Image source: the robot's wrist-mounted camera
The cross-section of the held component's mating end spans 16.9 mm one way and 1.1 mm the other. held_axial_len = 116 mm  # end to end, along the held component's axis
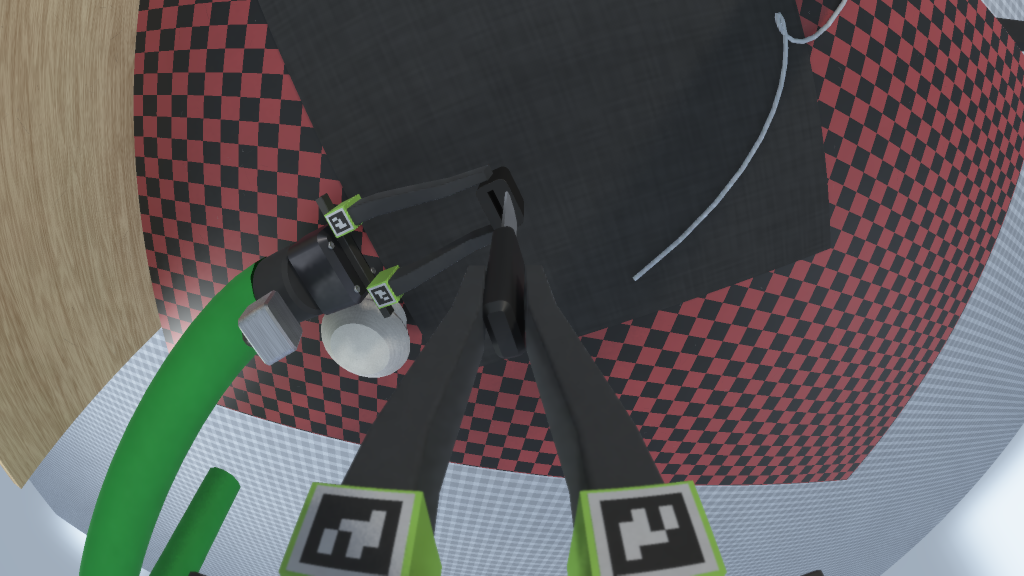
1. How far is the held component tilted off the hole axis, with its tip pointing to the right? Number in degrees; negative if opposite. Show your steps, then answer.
Tip at (511, 202)
50 mm back along its center line: (509, 240)
If it were straight, that would be at (508, 235)
The difference has a component of 1.1 px to the right
At about 2.48 px/mm, that's 1.1 / 2.48 = 0.4 mm
Its back end leans asin(0.4 / 50) = 0° that way
=> 0

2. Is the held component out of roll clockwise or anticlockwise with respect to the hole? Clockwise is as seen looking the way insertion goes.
clockwise

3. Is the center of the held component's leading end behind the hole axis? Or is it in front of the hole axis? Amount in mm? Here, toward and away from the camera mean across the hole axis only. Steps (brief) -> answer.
Tip at (511, 202), hole at (498, 206)
Gap along the axis ≈ 9.2 mm
Pushed straight in, it lands at (511, 197)
Its miss has a component of 10.5 px toward the viewer
Scale that way ≈ 1.81 px/mm
Offset = 10.5 / 1.81 = 5.8 mm
=> in front, 5.8 mm

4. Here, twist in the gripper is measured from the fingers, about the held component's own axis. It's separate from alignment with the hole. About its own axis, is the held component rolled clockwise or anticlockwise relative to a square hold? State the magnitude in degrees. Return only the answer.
anticlockwise, 16 deg

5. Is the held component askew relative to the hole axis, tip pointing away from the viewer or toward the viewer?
toward

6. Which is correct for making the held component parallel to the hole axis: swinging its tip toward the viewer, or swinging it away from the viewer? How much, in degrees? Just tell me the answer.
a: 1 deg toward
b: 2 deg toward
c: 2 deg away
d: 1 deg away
c
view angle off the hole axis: 16 deg
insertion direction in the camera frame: [0.02, -0.45, 0.89]
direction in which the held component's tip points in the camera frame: [0.02, -0.48, 0.88]
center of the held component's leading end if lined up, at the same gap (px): (497, 211)
